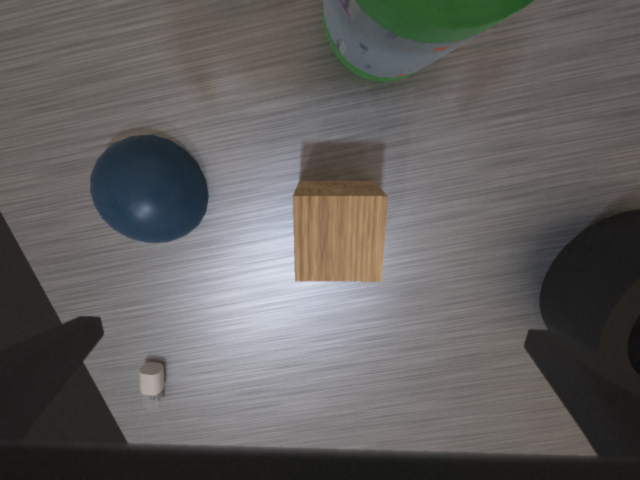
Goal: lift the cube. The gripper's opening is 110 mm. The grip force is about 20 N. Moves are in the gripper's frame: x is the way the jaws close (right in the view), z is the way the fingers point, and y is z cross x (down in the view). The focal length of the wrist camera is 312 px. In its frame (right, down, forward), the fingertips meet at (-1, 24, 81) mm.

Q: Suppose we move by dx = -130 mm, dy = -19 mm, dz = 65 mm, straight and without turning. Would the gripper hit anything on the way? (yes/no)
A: no

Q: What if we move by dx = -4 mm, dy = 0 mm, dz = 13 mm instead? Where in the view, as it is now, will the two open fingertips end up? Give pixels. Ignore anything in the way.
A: (115, 299) and (485, 310)

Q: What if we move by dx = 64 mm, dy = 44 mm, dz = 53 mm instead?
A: (334, 341) and (569, 348)

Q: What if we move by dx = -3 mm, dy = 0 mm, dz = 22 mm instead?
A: (136, 284) and (474, 294)
